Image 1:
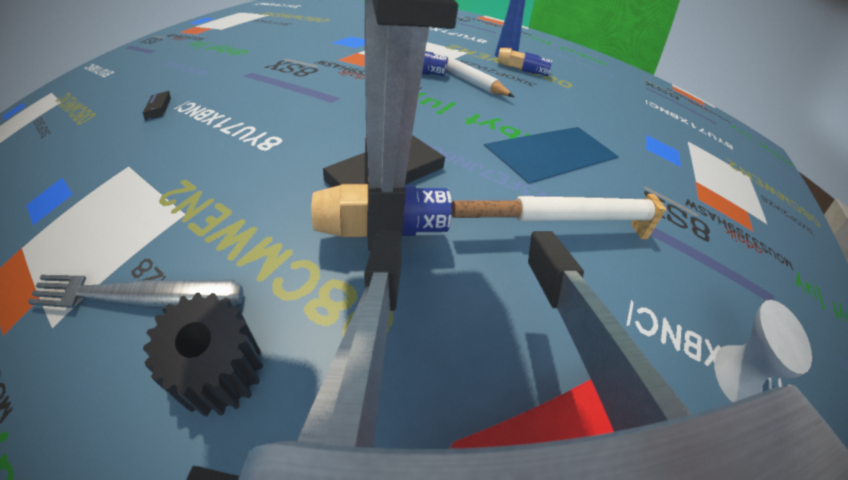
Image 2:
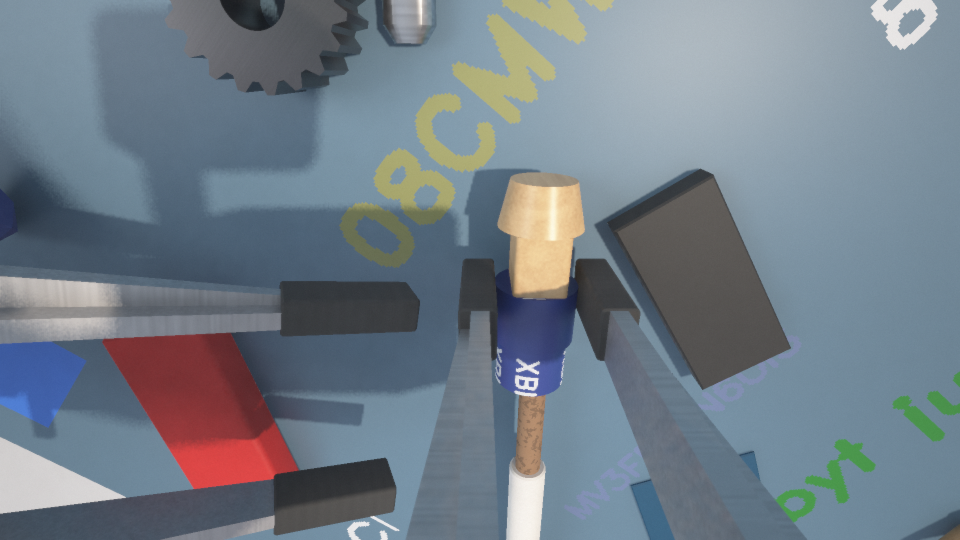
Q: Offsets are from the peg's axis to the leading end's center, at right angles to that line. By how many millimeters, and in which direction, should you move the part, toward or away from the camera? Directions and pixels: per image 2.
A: 1 mm away from the camera
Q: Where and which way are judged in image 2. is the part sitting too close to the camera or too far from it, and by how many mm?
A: too close to the camera, 1 mm
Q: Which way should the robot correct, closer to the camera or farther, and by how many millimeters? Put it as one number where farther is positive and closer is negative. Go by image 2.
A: +1 mm
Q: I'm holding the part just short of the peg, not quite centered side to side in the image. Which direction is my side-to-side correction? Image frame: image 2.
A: Rightward.
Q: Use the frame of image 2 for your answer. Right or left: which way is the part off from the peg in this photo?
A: It's off to the left.
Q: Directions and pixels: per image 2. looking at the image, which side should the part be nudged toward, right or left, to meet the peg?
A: right
